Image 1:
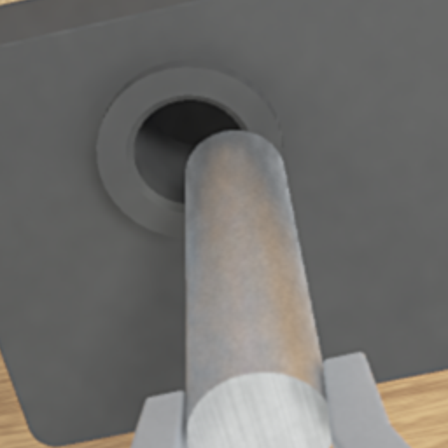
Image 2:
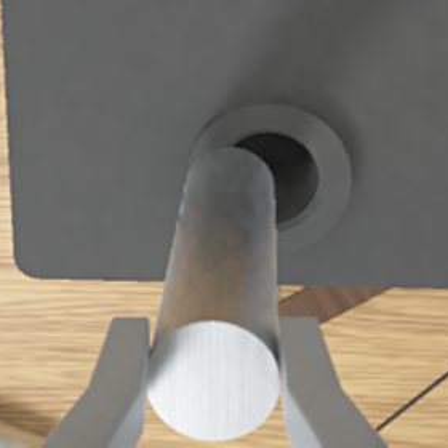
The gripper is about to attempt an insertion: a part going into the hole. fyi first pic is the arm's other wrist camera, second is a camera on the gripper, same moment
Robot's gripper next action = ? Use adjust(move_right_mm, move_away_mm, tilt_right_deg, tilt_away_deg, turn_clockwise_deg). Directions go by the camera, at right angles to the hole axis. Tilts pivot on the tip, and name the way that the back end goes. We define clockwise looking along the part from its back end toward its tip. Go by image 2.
adjust(9.6, 3.5, 2, 4, 0)
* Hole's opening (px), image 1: [190, 155]
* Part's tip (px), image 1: [235, 175]
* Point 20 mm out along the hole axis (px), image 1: [185, 193]
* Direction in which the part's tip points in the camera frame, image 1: [-0.07, -0.40, 0.92]
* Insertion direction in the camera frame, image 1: [-0.01, -0.34, 0.94]
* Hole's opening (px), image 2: [268, 181]
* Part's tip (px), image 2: [229, 189]
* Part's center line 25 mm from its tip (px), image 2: [225, 233]
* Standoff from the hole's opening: 10.1 mm
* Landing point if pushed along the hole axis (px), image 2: [229, 171]
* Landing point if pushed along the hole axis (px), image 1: [235, 156]
